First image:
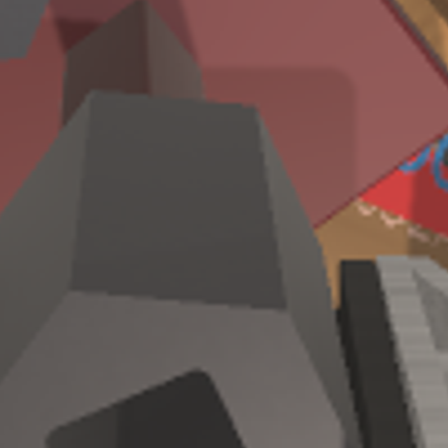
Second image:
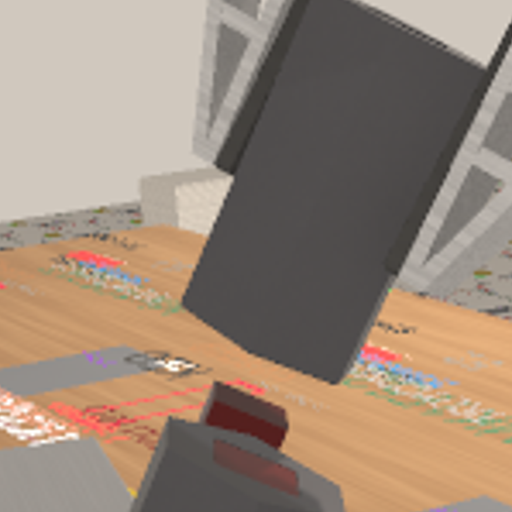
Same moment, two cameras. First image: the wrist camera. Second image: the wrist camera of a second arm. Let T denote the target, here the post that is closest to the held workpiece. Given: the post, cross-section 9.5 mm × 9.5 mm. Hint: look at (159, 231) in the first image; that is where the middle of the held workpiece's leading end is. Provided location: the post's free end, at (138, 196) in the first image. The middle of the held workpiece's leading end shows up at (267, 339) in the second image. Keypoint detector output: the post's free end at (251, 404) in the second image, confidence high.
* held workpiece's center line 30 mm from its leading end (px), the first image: (159, 414)
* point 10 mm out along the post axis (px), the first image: (140, 242)
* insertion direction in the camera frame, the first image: [-0.02, -0.17, 0.98]
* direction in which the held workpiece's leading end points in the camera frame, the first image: [0.00, -0.18, 0.98]
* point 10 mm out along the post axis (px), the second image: (284, 327)
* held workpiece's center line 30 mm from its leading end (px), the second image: (378, 95)
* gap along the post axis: 7.7 mm
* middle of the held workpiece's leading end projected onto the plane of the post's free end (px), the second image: (242, 398)
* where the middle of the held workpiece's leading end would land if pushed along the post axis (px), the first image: (157, 196)

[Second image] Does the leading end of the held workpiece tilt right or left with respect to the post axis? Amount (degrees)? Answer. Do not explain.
left, 1°

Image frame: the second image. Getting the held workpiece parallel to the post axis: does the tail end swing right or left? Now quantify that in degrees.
left, 1°

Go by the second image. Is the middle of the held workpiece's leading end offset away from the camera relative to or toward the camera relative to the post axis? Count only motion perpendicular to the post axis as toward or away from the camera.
away

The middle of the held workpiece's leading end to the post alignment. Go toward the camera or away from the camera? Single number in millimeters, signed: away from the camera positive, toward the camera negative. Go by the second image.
-0.7

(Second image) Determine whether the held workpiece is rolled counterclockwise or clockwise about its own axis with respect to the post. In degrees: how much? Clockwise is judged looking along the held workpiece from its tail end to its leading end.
clockwise, 13°

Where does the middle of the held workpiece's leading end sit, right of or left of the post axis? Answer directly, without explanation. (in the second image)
left
